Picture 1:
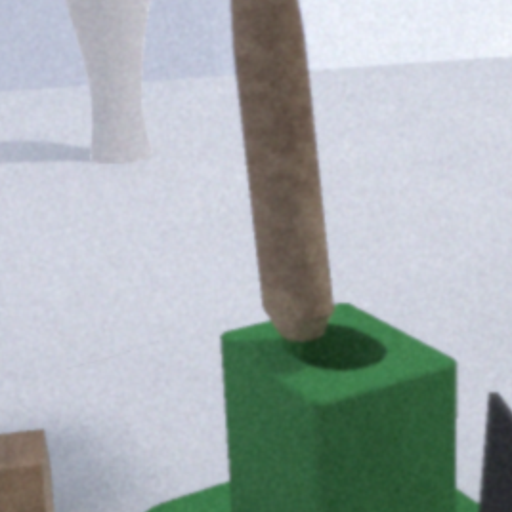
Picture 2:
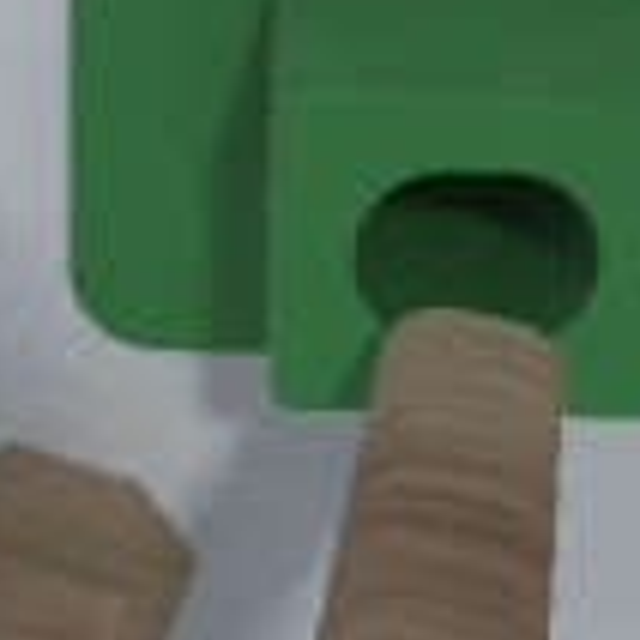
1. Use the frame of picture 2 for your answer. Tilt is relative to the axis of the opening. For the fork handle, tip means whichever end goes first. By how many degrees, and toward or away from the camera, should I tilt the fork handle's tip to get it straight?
2 degrees, toward the camera.
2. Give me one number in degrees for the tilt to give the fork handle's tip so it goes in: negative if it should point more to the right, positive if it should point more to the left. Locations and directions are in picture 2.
+8°
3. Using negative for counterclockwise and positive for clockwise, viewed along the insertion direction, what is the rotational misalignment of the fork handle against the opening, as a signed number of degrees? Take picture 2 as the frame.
+8°
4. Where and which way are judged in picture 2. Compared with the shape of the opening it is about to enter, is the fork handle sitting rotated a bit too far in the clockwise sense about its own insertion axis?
Yes
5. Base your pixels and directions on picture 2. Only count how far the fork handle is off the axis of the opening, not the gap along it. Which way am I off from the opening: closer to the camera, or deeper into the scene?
Deeper into the scene.
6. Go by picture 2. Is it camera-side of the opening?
No.
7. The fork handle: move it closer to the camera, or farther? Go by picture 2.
Closer
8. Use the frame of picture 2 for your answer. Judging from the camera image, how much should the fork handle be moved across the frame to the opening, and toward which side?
1 mm toward the right
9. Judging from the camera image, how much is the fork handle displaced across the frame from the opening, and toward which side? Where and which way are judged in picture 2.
1 mm toward the left
